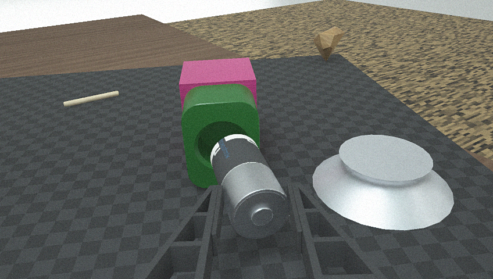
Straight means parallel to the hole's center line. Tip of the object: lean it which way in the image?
Right

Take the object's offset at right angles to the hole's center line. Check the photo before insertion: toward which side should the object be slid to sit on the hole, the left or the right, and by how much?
The left, 6.1 mm
